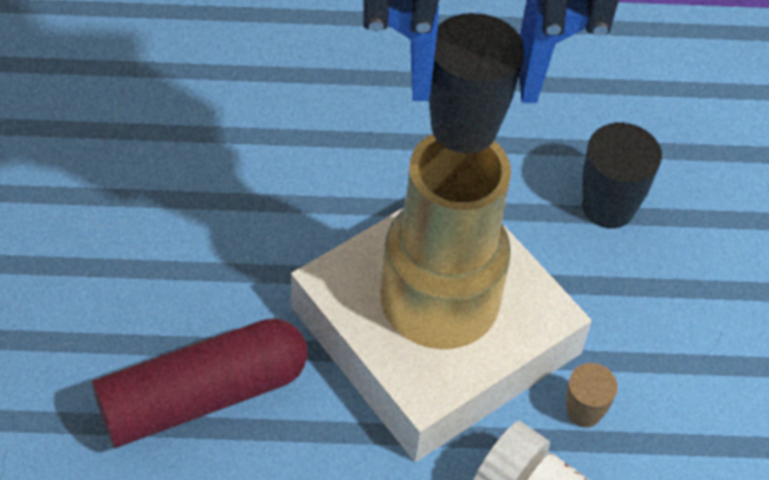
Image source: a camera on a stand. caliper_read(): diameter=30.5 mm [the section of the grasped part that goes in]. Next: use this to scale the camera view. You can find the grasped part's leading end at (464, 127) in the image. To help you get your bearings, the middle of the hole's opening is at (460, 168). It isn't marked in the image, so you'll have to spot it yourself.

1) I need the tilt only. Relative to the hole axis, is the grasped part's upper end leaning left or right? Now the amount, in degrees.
0.4° right
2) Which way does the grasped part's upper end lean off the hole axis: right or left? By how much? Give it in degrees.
0.4° right
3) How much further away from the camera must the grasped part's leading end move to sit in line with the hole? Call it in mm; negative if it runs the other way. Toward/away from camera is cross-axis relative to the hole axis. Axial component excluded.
-5.1
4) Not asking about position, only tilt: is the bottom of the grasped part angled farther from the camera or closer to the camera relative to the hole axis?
Closer
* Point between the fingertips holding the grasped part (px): (473, 75)
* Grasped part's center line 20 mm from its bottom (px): (470, 90)
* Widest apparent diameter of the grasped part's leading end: 67 px
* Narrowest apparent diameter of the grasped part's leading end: 50 px
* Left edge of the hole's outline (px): (418, 162)
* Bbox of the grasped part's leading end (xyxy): [430, 102, 497, 153]
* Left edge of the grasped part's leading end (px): (431, 122)
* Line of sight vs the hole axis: 36.6°
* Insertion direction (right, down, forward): [-0.03, 0.59, 0.81]
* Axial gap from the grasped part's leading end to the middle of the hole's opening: 17.7 mm
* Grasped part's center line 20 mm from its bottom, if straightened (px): (469, 92)
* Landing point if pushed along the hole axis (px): (459, 157)
